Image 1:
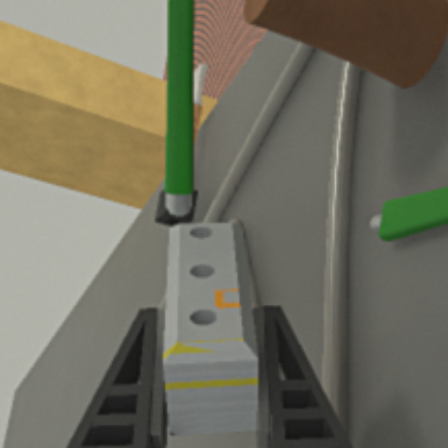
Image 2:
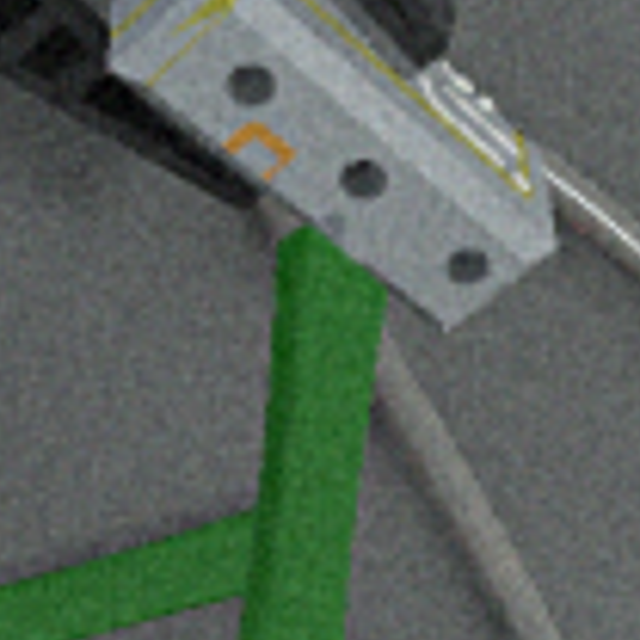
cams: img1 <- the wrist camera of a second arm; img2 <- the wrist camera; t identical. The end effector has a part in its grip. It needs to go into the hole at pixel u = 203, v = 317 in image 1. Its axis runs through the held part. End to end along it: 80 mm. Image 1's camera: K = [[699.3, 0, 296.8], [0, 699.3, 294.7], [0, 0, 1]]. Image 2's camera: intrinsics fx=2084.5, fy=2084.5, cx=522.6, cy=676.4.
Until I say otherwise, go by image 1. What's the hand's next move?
Swing the part's tail end 3.9° to the left and 4.3° further from the camera, pivoting on its tip. Shift the part 3 mm to the right and 7 mm nearer to the camera. Then push it straight in.

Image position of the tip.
[178, 210]

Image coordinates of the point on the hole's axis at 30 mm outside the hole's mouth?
[195, 162]

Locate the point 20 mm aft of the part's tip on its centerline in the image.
[180, 100]

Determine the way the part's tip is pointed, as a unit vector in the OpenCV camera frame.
[-0.12, 0.77, 0.63]

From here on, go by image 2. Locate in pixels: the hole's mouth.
[250, 86]

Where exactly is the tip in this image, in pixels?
[337, 227]

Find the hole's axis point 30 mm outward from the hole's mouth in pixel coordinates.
[252, 291]

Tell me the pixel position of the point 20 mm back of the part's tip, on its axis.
[321, 376]

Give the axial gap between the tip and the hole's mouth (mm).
18

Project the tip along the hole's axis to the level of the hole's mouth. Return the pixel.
[331, 111]

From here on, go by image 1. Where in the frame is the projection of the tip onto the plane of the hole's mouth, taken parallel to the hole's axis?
[184, 294]

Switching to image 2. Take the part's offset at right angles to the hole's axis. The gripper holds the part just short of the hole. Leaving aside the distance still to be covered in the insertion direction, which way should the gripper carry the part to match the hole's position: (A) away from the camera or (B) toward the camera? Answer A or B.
B

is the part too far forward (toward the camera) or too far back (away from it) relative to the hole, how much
too far back, 3 mm
